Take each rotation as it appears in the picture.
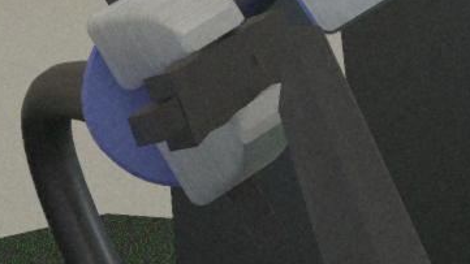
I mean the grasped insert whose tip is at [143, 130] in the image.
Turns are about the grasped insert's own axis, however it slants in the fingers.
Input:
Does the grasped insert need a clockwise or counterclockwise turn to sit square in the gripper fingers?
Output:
counterclockwise
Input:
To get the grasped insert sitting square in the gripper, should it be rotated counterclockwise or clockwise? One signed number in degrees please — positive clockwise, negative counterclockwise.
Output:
-13.5
